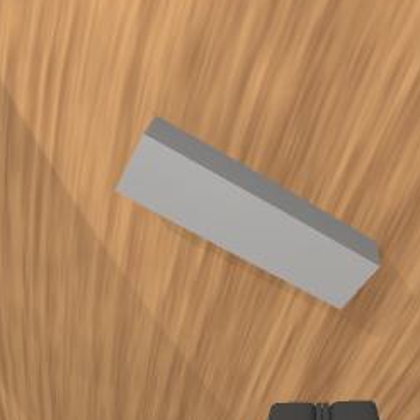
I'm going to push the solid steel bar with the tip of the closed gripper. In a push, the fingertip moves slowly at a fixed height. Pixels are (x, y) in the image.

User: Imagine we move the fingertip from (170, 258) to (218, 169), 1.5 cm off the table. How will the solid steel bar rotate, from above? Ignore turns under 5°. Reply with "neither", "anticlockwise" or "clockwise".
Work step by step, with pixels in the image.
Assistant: In the image, it goes mostly up.
The center of mass is at (251, 216). Projected to the push's height, it's at (250, 220).
The push's line passes left of the center of mass.
Pushing up, left of the center of mass, turns it clockwise.
Answer: clockwise
